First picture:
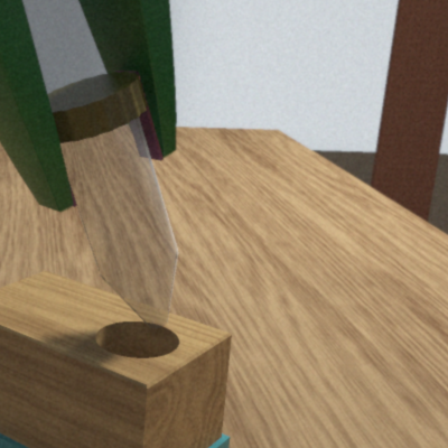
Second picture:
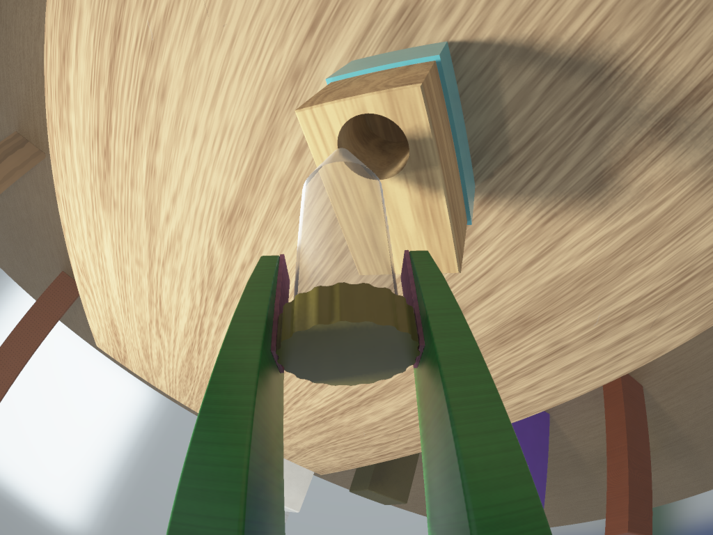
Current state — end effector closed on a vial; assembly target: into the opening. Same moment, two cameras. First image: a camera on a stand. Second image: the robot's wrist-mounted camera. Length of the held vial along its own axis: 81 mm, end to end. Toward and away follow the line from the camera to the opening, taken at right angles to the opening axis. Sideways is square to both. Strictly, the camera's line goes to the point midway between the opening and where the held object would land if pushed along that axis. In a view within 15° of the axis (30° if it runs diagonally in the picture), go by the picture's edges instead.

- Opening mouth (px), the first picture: (137, 338)
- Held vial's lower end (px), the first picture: (158, 323)
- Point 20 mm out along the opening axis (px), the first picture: (141, 279)
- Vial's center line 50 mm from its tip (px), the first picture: (114, 186)
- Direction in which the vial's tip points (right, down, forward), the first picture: [0.28, 0.88, 0.39]
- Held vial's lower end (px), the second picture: (341, 155)
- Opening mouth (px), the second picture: (372, 147)
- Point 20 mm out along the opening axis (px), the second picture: (356, 174)
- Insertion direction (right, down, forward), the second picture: [0.28, -0.67, 0.68]
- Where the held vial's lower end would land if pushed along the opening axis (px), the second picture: (342, 153)
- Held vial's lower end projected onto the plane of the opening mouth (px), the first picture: (158, 326)
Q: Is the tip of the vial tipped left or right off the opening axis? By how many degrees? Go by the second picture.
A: Left, 20 degrees
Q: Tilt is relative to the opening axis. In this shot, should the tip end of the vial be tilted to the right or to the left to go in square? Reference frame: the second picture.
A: It should be tilted to the right.
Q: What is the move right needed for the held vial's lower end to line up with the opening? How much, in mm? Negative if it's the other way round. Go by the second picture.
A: +7.8
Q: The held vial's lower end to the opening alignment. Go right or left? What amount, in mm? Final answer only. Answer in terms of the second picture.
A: Right, 7.8 mm
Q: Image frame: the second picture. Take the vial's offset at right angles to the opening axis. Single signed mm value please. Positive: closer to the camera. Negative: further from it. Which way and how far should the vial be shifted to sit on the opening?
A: 9.2
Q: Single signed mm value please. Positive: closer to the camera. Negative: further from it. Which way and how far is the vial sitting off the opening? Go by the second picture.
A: -9.2
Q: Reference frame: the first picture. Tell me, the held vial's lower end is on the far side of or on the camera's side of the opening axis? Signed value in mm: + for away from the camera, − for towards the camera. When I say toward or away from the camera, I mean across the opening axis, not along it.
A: +10.3
